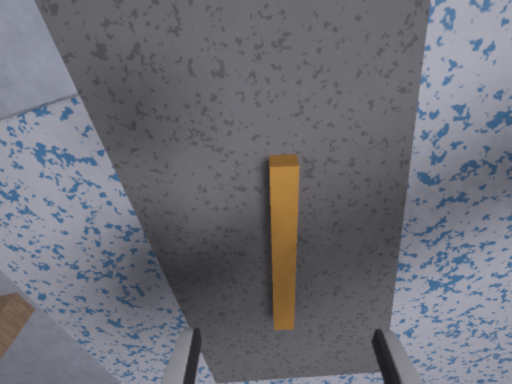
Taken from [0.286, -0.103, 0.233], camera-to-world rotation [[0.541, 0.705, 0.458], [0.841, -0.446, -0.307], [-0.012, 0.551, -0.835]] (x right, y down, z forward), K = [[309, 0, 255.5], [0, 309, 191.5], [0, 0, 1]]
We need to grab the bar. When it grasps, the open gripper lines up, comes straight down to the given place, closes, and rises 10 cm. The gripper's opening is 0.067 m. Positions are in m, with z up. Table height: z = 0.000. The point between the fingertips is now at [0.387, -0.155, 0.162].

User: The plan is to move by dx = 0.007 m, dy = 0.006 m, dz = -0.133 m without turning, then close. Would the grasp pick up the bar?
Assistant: No.
